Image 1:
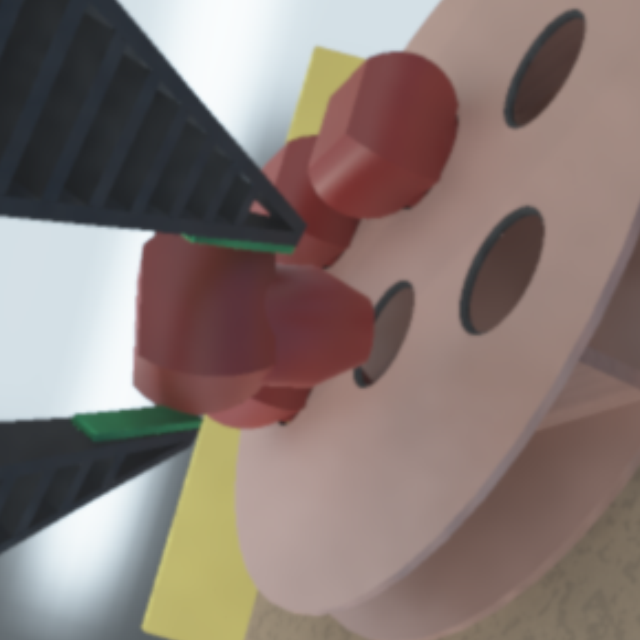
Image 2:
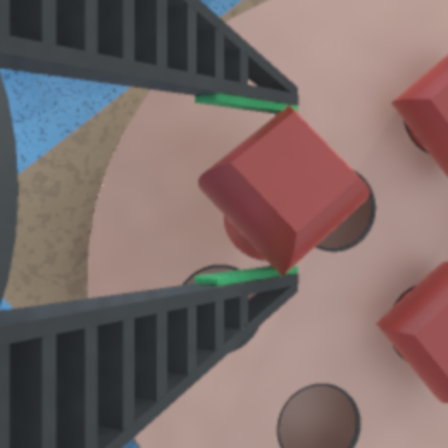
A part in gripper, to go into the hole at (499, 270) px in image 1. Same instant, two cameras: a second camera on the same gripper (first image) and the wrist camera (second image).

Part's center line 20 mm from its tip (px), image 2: [275, 204]
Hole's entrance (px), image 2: [219, 309]
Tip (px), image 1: [365, 330]
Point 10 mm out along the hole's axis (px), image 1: [451, 247]
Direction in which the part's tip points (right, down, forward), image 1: [0.98, 0.06, 0.17]
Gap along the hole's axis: 13.0 mm

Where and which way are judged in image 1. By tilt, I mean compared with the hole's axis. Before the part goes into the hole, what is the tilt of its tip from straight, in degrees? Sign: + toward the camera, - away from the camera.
+4°

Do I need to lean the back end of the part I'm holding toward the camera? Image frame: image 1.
Yes.
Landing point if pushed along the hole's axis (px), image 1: [424, 356]
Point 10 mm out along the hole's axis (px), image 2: [224, 315]

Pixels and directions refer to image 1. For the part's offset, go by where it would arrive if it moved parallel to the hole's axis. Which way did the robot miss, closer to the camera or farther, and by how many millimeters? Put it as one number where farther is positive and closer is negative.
+13.0 mm

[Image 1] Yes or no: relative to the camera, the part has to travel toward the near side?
Yes
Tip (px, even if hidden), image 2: [260, 230]
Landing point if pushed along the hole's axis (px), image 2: [251, 228]

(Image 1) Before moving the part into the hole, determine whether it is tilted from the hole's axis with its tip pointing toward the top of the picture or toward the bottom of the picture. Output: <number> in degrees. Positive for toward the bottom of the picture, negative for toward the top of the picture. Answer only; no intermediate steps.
-20
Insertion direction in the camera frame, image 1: [0.88, 0.38, 0.27]
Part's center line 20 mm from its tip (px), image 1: [258, 323]
